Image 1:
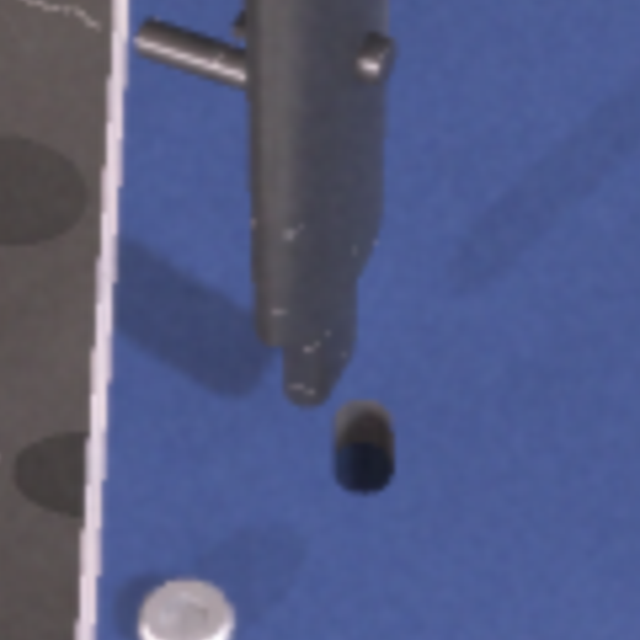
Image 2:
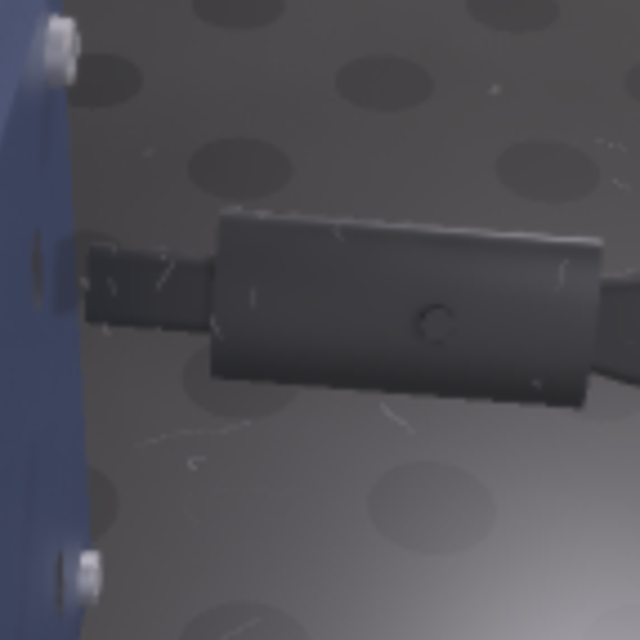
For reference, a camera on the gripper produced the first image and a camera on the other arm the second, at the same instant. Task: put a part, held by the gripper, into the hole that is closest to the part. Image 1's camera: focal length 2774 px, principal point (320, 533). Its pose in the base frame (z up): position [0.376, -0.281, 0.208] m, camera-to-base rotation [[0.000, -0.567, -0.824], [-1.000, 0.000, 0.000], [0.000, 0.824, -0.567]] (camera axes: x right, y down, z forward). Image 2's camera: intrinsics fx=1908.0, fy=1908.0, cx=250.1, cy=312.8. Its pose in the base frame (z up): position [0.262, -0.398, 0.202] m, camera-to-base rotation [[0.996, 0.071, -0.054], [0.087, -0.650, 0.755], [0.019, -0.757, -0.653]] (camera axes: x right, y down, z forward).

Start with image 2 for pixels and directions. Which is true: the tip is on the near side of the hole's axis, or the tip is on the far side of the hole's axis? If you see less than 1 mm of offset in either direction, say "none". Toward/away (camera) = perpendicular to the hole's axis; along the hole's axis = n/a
Far side

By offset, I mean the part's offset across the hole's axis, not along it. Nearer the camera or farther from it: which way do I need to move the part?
Nearer the camera.

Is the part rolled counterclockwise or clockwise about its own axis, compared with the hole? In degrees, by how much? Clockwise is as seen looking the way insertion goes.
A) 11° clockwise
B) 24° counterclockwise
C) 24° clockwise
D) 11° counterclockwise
C

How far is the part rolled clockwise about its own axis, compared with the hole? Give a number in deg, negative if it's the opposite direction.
24
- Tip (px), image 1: (319, 369)
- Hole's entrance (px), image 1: (363, 446)
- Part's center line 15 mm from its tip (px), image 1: (319, 206)
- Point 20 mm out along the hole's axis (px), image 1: (367, 236)
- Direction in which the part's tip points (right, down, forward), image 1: [0.00, 0.58, 0.82]
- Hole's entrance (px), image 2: (37, 270)
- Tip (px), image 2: (88, 283)
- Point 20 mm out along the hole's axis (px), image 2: (289, 288)
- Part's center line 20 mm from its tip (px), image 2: (334, 303)
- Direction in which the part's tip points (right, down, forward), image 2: [-1.00, -0.08, 0.05]
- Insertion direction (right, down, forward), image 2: [-1.00, -0.07, 0.05]
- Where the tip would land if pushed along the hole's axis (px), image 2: (45, 280)
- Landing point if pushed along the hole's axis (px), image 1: (319, 404)
